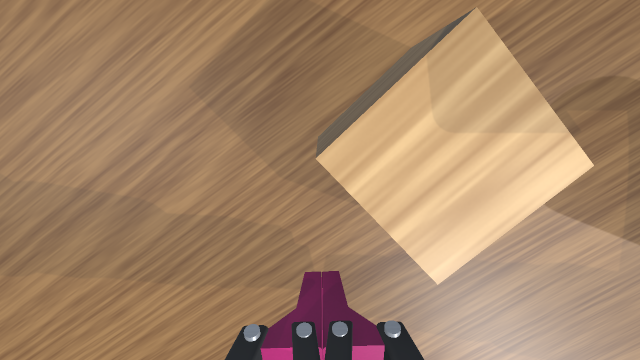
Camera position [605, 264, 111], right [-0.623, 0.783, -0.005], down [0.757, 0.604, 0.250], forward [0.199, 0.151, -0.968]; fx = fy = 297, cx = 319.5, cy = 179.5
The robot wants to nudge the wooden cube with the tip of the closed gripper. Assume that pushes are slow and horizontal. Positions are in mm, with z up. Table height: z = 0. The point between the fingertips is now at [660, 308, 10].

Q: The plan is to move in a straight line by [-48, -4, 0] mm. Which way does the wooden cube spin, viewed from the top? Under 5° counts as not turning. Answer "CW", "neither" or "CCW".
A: CCW

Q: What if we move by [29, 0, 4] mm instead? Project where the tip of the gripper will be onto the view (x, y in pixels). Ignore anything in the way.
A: [276, 347]

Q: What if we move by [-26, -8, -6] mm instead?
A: [348, 222]
